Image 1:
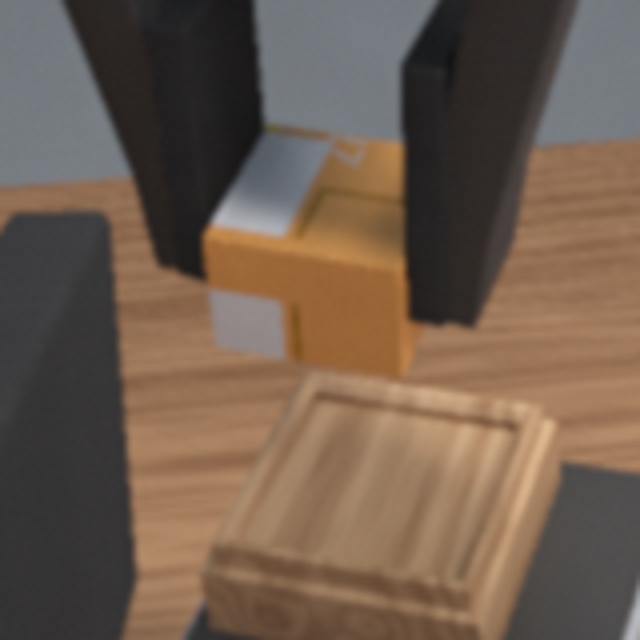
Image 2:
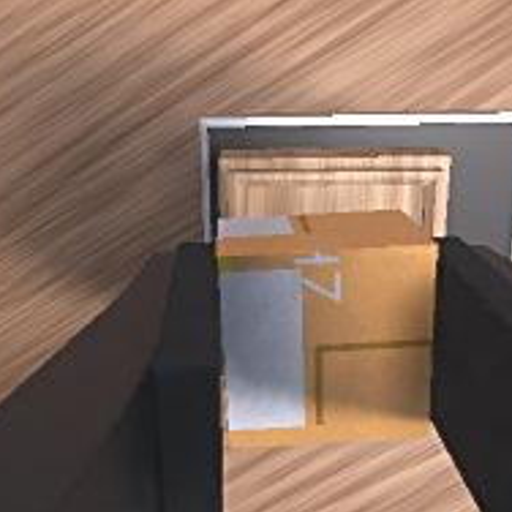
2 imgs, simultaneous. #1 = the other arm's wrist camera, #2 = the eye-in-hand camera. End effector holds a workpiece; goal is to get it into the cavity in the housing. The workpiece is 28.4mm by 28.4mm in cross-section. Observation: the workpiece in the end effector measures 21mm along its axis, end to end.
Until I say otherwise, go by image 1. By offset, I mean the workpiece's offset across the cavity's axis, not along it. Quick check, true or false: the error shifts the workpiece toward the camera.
False
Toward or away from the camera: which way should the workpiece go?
Toward the camera
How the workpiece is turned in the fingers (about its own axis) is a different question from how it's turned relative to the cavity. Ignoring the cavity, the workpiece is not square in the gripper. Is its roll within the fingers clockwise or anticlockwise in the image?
Anticlockwise
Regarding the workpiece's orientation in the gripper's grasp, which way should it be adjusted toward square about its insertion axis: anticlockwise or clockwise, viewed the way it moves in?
Clockwise
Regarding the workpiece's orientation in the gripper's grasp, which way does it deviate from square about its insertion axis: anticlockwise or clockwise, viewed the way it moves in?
Anticlockwise
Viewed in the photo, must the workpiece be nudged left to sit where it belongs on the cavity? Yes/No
No
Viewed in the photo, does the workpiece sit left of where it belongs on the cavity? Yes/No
Yes
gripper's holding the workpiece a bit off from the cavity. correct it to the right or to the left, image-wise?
to the right
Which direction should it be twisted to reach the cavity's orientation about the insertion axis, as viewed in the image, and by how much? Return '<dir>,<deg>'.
clockwise,2
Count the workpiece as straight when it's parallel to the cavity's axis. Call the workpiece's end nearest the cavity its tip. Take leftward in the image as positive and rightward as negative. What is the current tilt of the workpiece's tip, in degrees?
3°
